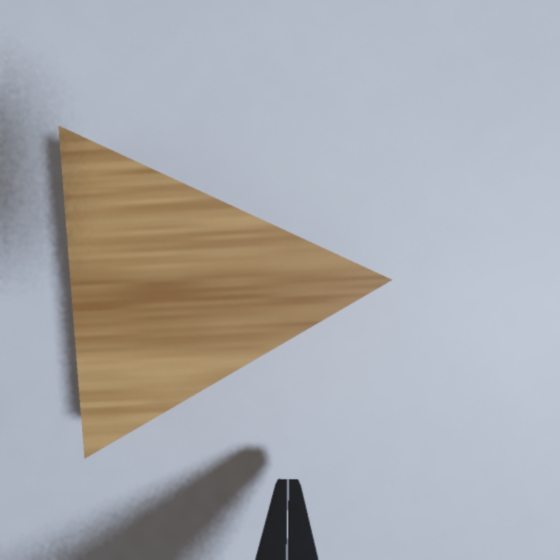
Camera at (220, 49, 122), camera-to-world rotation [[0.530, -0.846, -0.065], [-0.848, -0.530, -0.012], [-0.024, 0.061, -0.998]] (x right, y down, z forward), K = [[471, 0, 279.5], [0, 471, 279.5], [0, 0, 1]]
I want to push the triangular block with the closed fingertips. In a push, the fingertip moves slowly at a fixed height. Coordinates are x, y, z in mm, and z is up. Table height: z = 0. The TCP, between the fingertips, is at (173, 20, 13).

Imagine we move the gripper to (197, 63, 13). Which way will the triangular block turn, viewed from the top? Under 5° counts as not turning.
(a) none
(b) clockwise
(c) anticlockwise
a

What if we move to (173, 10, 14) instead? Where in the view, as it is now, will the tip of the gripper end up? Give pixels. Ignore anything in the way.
(326, 508)
